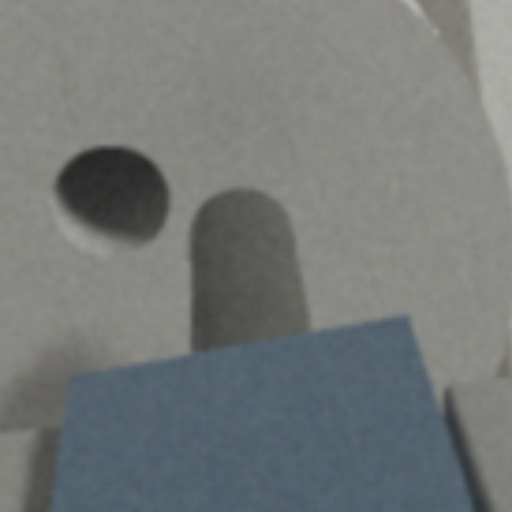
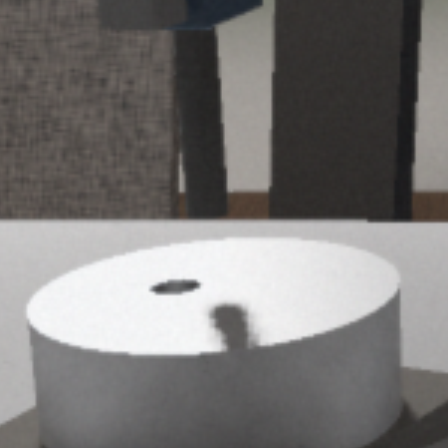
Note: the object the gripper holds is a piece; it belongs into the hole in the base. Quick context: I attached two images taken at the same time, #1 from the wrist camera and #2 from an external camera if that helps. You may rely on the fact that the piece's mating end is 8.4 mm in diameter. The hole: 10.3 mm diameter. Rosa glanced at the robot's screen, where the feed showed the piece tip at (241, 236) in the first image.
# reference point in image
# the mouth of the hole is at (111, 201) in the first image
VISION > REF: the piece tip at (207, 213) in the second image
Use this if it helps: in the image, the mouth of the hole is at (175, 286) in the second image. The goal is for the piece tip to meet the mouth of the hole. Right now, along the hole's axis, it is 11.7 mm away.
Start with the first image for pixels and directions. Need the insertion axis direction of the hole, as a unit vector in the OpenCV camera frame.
[-0.08, -0.36, 0.93]
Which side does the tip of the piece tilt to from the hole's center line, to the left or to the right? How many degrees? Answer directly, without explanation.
Right, 1°
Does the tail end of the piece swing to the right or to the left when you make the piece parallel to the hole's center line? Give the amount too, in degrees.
Right, 1°
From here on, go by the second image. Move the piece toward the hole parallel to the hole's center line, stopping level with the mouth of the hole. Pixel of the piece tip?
(211, 271)
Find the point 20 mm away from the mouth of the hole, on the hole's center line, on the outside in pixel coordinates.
(169, 186)
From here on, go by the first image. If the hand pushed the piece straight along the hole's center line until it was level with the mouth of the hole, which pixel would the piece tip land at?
(233, 186)
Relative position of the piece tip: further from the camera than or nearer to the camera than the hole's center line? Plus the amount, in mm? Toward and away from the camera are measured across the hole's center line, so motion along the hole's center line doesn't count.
Nearer, 0.7 mm
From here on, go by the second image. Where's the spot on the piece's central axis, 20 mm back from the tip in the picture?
(200, 112)
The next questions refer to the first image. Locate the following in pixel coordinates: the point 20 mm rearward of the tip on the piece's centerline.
(253, 346)
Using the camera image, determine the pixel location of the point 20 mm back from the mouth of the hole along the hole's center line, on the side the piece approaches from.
(106, 294)
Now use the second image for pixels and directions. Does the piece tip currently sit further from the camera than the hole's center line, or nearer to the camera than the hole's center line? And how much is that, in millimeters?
Further, 8.1 mm
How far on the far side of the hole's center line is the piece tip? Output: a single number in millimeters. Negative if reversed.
8.1
